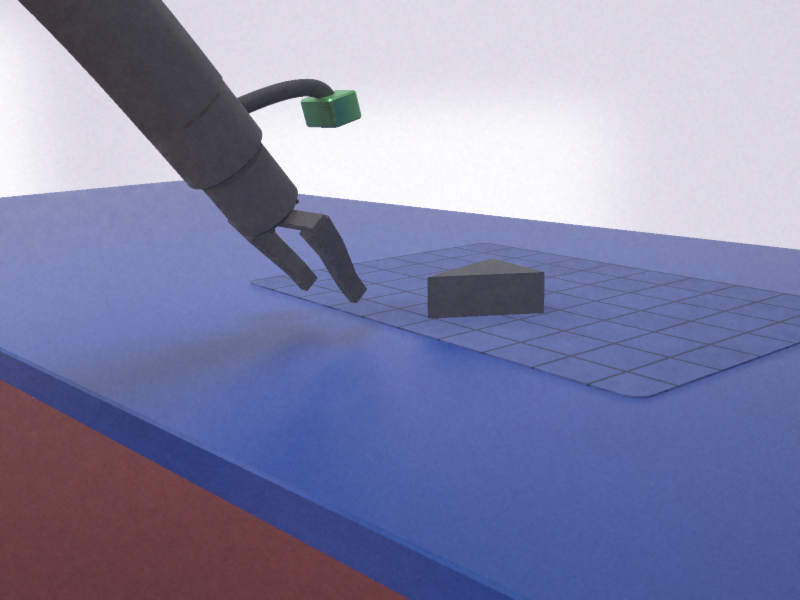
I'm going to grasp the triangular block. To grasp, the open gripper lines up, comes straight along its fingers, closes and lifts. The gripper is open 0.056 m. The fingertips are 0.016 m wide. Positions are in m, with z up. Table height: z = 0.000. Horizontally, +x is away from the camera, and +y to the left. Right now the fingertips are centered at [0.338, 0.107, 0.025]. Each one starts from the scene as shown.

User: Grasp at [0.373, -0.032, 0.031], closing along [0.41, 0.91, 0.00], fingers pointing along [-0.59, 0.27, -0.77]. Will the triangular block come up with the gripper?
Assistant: No.

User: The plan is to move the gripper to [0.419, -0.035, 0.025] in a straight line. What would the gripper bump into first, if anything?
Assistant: The triangular block

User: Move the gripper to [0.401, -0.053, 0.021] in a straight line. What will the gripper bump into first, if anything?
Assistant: The triangular block

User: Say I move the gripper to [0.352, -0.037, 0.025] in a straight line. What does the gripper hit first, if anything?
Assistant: The triangular block
